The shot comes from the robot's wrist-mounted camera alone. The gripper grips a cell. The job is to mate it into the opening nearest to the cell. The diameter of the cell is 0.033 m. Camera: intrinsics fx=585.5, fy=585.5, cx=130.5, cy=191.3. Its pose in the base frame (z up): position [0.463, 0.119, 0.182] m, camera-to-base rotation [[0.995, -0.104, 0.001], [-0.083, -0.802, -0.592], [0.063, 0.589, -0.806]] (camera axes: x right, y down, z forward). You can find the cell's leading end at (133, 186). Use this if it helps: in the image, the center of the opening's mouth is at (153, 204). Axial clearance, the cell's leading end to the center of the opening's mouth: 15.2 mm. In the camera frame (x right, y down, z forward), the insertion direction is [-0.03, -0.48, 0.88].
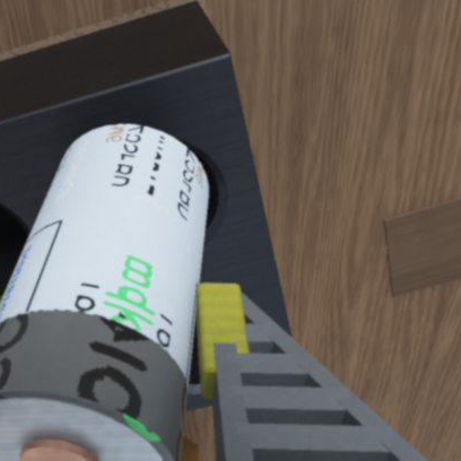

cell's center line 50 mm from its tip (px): (80, 388)
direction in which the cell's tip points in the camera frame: [0.17, -0.63, 0.76]
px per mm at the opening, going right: 3.9
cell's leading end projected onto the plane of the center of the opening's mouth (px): (131, 157)
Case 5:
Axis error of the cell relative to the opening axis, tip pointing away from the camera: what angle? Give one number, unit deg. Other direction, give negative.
-10
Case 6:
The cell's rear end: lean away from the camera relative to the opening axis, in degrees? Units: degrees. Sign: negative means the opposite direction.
10
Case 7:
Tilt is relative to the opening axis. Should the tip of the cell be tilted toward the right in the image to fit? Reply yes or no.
no
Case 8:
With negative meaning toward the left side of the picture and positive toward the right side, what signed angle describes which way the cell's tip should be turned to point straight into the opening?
-12°
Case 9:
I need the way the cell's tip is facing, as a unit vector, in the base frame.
[0.23, 0.05, -0.97]
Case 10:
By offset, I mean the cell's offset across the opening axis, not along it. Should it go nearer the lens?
No
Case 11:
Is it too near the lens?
Yes
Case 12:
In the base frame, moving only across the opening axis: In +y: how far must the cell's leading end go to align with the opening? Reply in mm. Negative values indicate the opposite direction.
-13.8
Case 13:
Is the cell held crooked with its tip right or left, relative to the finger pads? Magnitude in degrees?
right, 7°
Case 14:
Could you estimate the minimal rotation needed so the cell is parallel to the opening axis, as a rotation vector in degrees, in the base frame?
[-10, 12, -2]
